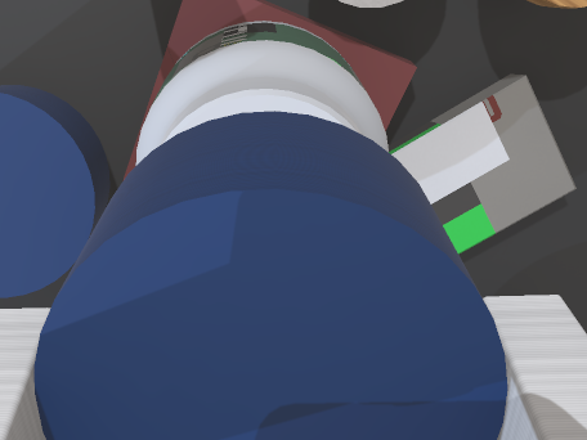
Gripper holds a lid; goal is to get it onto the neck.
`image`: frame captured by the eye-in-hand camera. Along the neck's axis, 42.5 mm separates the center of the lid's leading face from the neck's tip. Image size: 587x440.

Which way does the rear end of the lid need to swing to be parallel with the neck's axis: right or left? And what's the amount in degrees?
1° right

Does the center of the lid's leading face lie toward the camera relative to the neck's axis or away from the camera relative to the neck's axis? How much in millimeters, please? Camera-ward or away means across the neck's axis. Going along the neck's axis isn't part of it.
5 mm toward

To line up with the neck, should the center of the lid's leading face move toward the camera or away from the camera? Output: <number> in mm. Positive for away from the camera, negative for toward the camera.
+5

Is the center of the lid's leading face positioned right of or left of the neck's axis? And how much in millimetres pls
0 mm

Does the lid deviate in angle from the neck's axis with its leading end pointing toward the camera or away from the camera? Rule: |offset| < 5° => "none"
none
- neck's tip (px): (262, 208)
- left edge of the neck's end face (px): (151, 212)
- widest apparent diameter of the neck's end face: 225 px
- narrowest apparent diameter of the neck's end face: 210 px
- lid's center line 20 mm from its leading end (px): (266, 359)
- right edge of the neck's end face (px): (376, 203)
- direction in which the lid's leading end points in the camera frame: [0.06, -0.46, 0.88]
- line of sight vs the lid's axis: 28°
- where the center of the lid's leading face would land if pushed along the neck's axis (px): (263, 186)
